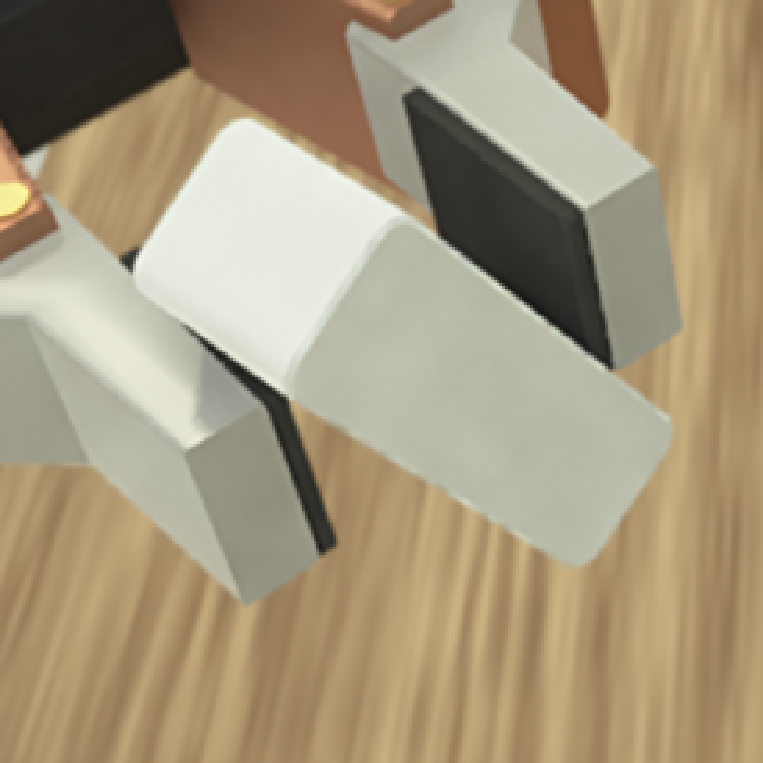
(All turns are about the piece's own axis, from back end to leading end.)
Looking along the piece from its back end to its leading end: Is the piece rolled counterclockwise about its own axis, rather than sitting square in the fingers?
no
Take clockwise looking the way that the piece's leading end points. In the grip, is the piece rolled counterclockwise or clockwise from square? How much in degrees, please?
28° clockwise
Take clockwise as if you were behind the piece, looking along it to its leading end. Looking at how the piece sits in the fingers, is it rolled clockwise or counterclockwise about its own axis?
clockwise
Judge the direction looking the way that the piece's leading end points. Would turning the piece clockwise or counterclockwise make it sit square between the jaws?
counterclockwise
